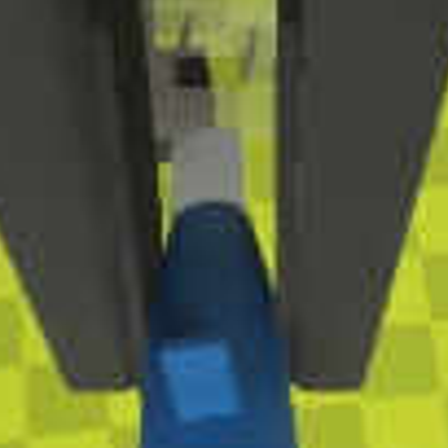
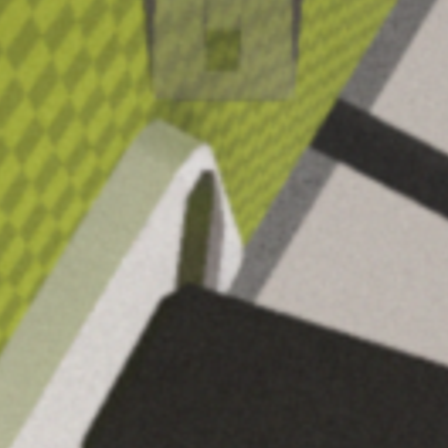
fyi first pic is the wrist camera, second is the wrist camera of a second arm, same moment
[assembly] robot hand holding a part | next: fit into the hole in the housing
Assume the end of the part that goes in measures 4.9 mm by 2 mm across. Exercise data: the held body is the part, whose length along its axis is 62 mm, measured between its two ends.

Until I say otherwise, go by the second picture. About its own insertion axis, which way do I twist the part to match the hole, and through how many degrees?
Clockwise, through 8.9 degrees.

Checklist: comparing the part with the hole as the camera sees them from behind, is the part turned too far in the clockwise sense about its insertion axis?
No

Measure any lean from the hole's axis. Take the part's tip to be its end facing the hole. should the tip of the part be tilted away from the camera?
yes

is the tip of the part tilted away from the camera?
no

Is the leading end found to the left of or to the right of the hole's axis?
Left

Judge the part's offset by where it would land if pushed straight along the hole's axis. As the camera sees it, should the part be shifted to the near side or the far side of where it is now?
the near side

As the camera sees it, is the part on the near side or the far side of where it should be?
the far side

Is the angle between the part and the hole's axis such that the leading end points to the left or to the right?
Right

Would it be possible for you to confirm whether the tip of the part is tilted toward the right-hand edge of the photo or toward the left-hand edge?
It is tilted toward the right-hand edge.

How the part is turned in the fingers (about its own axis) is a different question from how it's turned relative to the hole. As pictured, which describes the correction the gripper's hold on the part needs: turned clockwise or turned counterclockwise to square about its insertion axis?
It needs to be turned clockwise.

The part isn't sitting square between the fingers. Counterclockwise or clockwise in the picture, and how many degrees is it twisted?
Counterclockwise, 8.9°
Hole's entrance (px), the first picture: [209, 72]
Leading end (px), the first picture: [207, 133]
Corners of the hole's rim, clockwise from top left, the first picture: [172, 56], [245, 57], [245, 89], [173, 88]
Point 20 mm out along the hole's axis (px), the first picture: [178, 179]
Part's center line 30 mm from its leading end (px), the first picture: [215, 390]
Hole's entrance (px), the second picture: [222, 50]
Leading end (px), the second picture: [210, 175]
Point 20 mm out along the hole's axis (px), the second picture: [218, 291]
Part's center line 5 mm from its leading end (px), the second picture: [202, 240]
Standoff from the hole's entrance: 10.4 mm
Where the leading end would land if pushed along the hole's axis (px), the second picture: [213, 57]
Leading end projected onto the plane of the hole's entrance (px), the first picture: [221, 81]

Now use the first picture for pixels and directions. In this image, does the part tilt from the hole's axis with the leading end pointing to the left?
Yes

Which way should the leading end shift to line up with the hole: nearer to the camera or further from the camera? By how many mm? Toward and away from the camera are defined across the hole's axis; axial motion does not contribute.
Nearer, 0.4 mm
